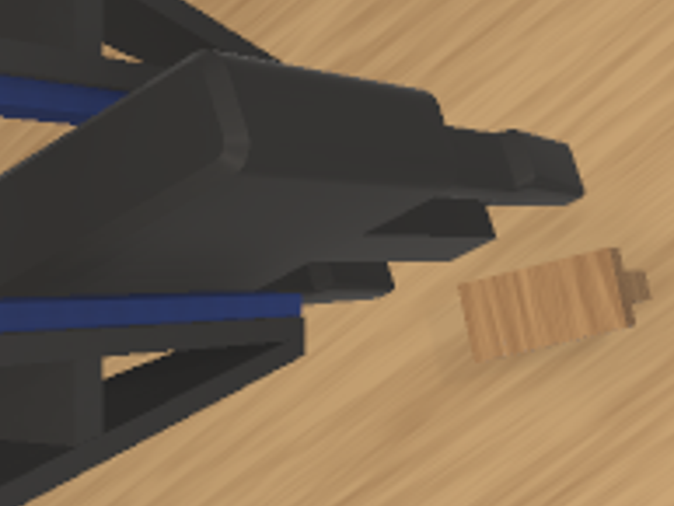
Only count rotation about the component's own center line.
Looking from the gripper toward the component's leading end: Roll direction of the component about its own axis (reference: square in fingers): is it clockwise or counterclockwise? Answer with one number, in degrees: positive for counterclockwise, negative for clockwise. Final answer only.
23

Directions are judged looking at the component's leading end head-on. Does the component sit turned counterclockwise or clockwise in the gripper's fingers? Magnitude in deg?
Clockwise, 23 degrees

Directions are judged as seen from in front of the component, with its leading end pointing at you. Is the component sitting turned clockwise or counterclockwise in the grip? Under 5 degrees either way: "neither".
Clockwise

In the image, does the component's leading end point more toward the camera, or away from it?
Away
